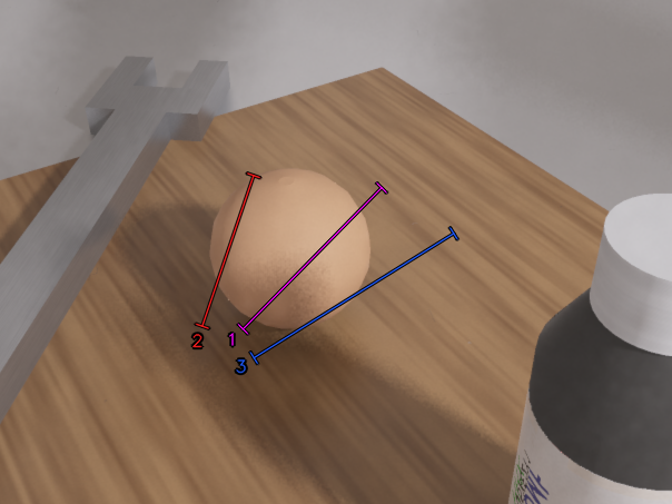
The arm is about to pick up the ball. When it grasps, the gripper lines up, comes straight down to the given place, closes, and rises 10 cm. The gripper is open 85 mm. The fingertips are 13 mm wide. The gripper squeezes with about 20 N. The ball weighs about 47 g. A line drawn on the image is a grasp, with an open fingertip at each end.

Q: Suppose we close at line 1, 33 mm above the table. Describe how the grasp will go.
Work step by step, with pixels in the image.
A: Open fingertips: (243, 329) and (381, 187)
Way in: clear.
The fingers overlap it by 19 mm from their tips.
Width at the pads: 48 mm
Once gripped, the pads press on it about 20° from head-on.
Weight: about 47 g
Center of mass: (290, 248), 13 mm horizontally from the middle of where it's gripped
The pads can hold that.
Answer: It's held firmly, and lifts cleanly.
